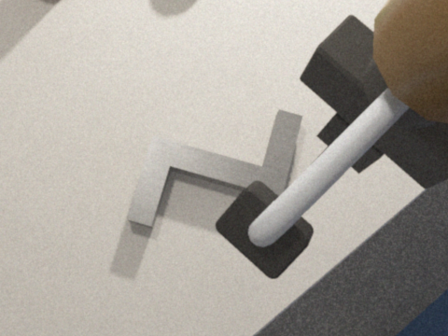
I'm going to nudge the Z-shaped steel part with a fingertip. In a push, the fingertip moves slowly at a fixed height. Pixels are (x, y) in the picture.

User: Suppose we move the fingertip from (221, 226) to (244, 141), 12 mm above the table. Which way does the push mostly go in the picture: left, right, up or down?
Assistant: up

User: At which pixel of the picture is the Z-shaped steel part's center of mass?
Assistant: (216, 168)

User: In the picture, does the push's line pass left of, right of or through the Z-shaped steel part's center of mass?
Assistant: Right of it

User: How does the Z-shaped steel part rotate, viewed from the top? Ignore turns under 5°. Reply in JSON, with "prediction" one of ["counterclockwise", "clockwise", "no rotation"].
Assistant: {"prediction": "counterclockwise"}
